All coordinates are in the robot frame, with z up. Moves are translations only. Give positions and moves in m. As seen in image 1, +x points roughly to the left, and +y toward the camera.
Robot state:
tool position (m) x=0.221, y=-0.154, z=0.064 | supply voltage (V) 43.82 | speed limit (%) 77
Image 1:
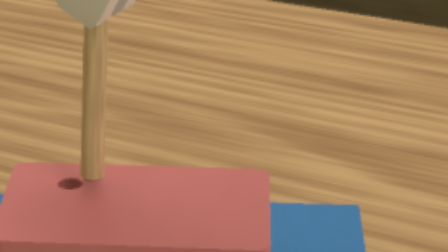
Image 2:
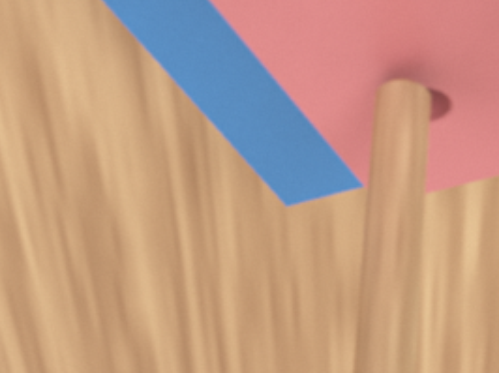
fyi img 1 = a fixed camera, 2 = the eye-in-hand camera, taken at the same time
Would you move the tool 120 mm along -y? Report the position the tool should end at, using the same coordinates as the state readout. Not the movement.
x=0.221, y=-0.274, z=0.064
